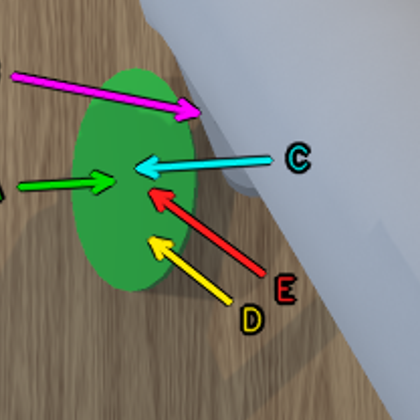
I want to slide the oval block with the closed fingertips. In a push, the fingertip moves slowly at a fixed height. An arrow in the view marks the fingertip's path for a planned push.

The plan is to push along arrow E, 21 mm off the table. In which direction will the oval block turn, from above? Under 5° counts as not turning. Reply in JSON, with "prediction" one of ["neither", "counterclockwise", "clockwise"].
{"prediction": "neither"}
